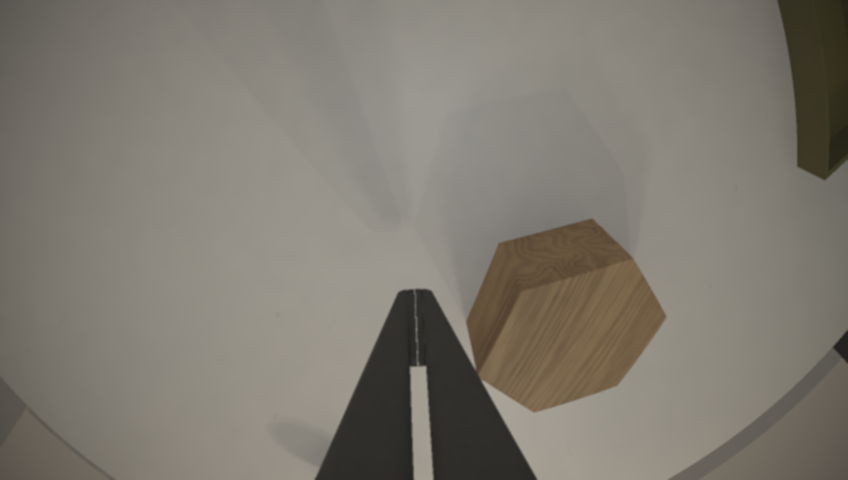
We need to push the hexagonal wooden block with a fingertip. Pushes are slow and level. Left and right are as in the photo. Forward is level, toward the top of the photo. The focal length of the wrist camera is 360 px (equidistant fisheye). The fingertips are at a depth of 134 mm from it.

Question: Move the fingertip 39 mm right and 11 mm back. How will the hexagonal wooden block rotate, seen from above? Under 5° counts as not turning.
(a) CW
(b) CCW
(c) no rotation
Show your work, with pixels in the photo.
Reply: The push goes from (414, 293) to (511, 311).
In the photo, it goes mostly right.
The center of mass is at (565, 321).
The push's line passes through the center of mass.
Pushing right, through the center of mass, slides it with almost no turn.
Answer: c
